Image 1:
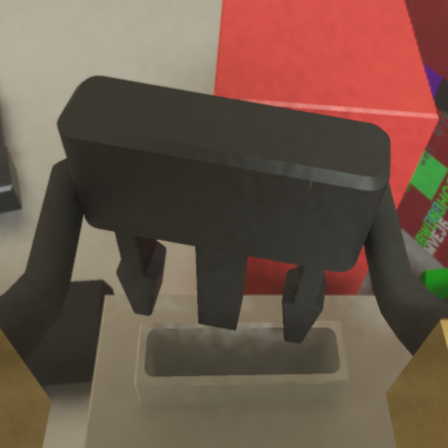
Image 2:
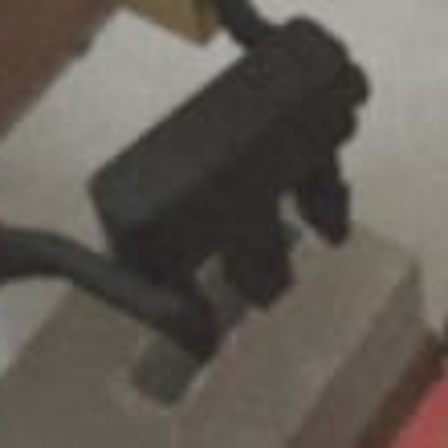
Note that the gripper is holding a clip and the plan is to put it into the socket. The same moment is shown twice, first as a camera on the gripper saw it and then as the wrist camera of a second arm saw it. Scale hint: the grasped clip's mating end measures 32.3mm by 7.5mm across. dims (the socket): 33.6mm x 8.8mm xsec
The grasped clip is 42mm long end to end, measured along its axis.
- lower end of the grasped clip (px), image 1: (221, 309)
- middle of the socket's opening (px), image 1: (243, 350)
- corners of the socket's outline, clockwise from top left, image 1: (147, 328), (334, 327), (341, 373), (143, 377)
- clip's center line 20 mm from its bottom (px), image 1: (224, 242)
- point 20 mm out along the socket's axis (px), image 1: (252, 293)
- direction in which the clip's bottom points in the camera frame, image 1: [-0.09, 0.60, 0.80]
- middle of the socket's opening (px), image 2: (217, 304)
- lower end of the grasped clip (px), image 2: (261, 285)
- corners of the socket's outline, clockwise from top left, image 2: (258, 206), (307, 231), (173, 410), (122, 381)
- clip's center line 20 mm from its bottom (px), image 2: (243, 210)
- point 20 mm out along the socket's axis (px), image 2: (195, 233)
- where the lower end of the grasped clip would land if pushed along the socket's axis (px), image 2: (265, 301)
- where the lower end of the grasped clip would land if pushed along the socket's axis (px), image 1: (220, 321)
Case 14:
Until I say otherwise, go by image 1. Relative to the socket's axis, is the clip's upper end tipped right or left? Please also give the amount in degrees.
1 degree left
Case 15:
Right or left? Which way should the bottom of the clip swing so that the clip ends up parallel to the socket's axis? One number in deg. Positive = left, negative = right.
1
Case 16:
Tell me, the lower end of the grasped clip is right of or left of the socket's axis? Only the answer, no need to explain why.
left
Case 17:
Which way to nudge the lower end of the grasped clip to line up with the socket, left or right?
right
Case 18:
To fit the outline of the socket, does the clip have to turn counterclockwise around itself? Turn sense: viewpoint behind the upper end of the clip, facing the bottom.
yes
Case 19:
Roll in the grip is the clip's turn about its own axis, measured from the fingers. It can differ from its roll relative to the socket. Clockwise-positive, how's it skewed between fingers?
+12°
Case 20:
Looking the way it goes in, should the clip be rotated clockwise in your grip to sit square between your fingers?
No
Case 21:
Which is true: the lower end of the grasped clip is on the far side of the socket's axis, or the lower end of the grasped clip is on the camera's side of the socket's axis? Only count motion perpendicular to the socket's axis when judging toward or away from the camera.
far side
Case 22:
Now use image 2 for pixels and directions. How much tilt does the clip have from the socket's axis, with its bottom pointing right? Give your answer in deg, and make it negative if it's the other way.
-1
